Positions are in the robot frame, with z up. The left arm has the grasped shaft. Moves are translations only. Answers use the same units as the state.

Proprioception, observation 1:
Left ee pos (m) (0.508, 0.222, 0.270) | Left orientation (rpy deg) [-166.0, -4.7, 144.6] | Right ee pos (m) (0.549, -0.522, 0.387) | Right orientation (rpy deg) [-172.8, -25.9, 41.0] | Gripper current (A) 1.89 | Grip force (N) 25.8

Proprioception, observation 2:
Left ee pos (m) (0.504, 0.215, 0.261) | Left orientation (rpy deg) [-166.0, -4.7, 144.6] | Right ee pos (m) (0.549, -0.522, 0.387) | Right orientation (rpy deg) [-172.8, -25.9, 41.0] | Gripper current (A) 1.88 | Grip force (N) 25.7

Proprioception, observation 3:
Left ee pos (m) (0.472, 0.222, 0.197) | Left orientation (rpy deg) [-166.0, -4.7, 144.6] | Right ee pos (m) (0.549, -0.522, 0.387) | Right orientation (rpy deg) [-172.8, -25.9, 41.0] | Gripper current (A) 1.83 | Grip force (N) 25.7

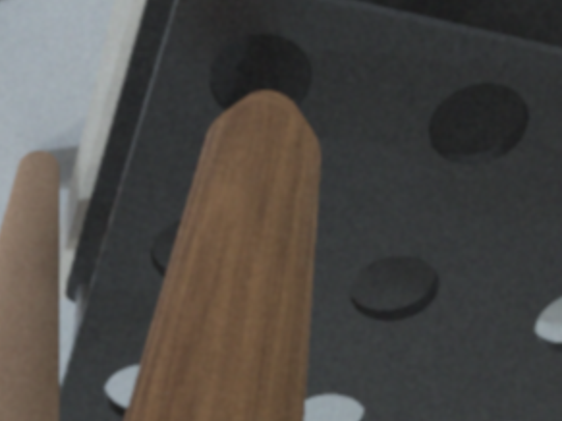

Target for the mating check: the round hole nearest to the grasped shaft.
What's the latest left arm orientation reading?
[-166.0, -4.7, 144.6]
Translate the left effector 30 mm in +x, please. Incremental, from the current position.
(0.030, 0.000, 0.000)
